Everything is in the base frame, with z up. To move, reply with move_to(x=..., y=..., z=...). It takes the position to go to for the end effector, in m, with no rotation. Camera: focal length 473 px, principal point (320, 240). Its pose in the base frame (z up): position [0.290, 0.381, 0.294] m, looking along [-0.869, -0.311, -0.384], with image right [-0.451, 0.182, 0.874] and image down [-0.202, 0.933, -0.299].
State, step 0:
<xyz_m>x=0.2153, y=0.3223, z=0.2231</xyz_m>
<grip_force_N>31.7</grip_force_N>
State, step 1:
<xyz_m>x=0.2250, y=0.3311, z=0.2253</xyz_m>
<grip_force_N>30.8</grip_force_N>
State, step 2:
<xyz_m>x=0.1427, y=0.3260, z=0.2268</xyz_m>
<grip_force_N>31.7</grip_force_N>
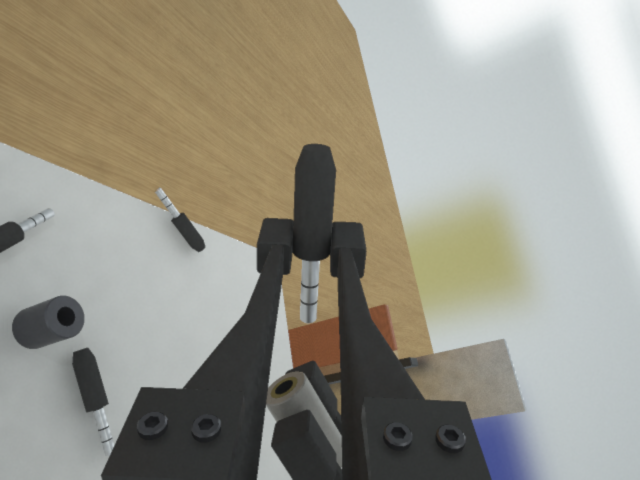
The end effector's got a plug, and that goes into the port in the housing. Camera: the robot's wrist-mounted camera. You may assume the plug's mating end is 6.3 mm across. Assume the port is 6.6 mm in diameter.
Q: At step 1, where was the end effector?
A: x=0.2250, y=0.3311, z=0.2253
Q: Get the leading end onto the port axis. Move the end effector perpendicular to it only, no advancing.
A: move_to(x=0.1706, y=0.3471, z=0.2274)
